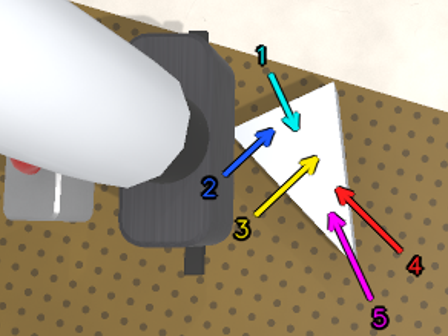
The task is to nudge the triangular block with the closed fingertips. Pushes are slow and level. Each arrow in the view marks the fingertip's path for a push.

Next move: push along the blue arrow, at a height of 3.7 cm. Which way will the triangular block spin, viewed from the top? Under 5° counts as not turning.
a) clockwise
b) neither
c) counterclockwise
a
